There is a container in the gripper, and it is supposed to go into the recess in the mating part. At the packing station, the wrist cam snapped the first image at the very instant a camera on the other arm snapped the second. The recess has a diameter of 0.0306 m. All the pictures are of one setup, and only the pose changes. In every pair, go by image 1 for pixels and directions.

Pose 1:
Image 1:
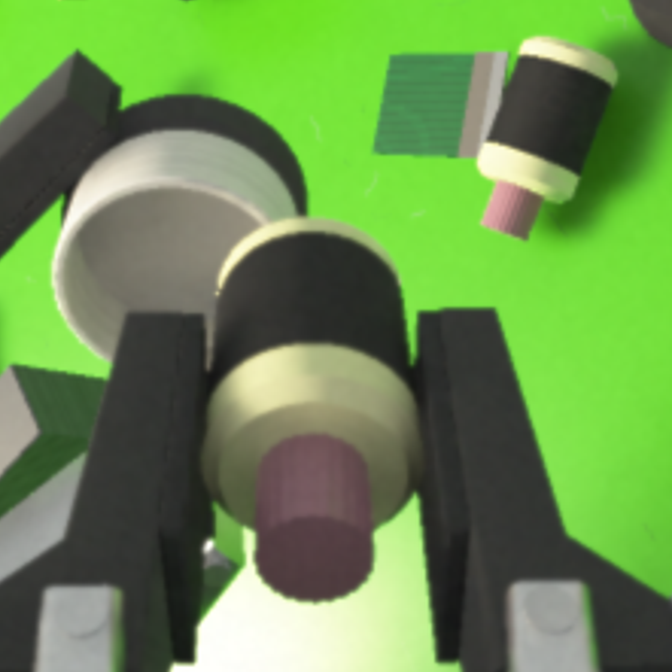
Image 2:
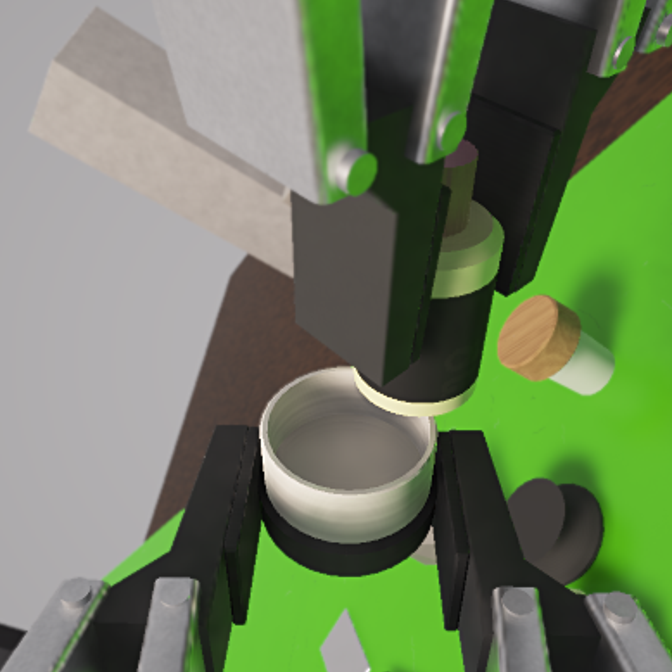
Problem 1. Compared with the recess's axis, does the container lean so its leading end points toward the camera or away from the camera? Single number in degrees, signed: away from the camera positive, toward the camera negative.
0

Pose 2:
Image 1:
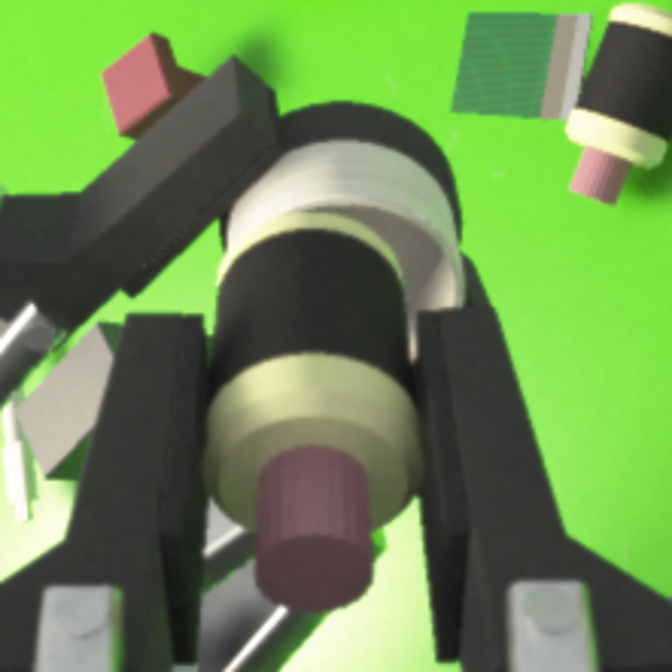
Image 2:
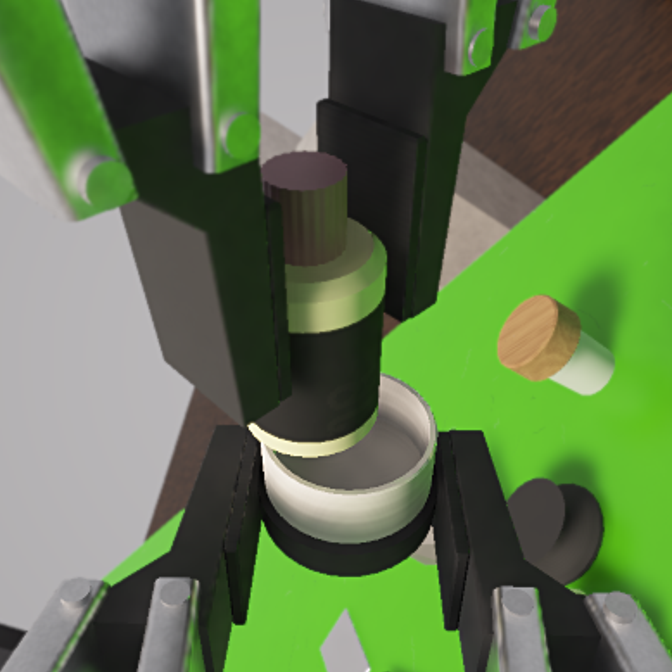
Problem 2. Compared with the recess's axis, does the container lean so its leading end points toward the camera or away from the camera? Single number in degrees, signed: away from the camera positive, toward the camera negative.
0
